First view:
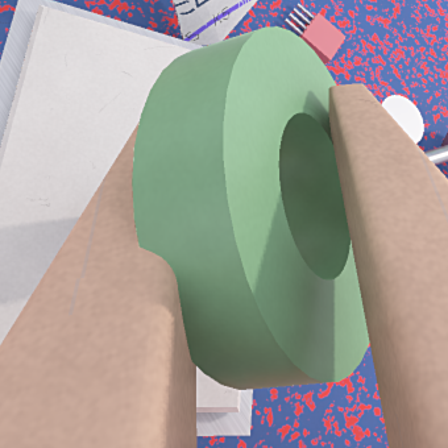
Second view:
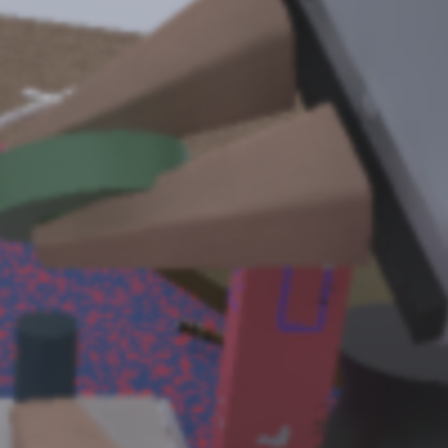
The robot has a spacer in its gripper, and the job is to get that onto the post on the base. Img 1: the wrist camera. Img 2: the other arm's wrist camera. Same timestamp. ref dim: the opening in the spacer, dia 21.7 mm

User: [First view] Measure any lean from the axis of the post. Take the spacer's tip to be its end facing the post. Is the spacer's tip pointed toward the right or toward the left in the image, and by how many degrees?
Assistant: Toward the left, 34°
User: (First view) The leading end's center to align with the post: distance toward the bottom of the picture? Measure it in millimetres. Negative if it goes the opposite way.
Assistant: -7.7
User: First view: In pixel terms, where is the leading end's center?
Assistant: (243, 209)
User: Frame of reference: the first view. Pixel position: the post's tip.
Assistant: (185, 200)
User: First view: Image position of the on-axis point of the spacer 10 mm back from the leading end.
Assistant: (309, 195)
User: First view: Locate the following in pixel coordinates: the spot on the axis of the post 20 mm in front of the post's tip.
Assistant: (232, 163)
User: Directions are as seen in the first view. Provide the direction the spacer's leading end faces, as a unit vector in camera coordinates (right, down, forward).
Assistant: [-0.91, 0.23, 0.34]
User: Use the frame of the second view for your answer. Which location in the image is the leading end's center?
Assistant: (87, 219)
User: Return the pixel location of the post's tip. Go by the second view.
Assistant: (47, 323)
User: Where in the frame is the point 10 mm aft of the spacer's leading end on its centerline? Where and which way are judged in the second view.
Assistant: (83, 171)
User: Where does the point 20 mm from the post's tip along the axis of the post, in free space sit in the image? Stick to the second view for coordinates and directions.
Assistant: (50, 236)
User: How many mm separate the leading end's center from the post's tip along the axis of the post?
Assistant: 23.5 mm
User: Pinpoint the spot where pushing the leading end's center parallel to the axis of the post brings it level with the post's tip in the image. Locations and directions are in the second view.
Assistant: (82, 321)
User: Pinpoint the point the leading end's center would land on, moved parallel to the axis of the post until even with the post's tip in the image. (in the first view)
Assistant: (184, 245)
